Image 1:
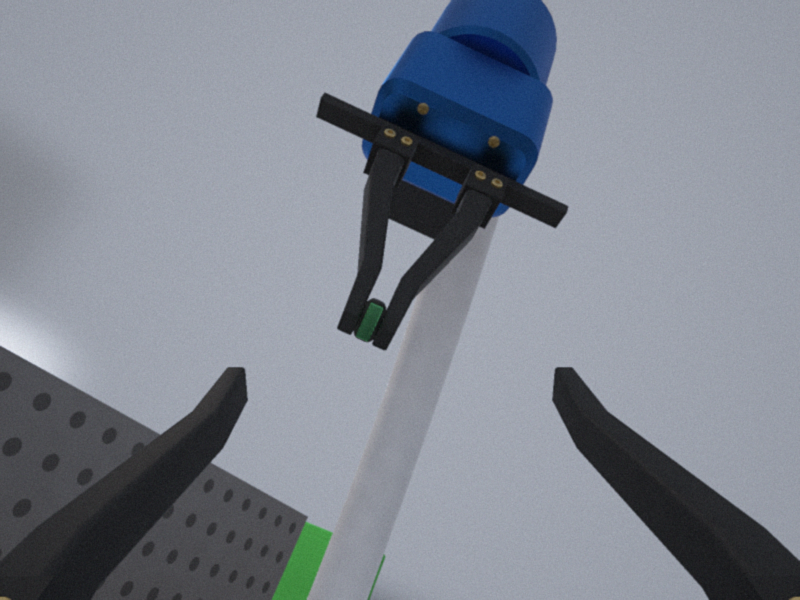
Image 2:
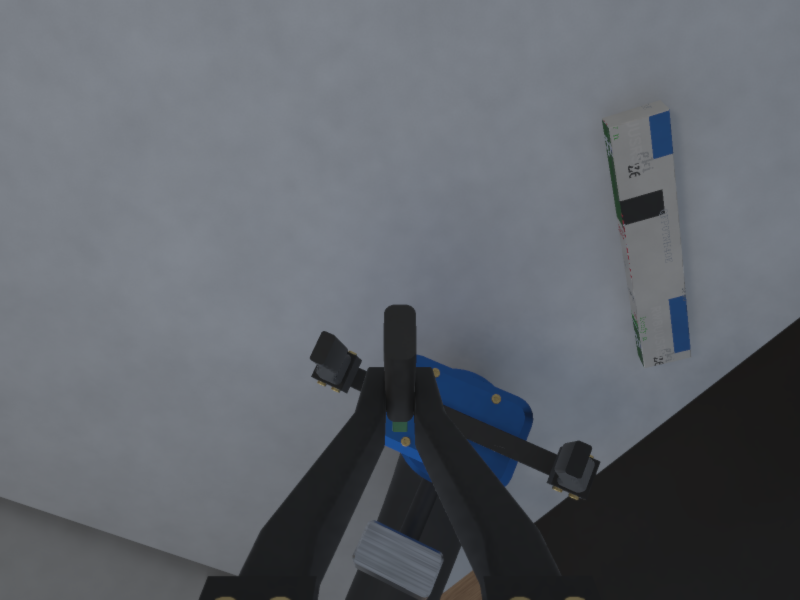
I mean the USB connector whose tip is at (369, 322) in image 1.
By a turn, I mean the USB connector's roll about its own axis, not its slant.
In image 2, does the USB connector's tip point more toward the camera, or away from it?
Away
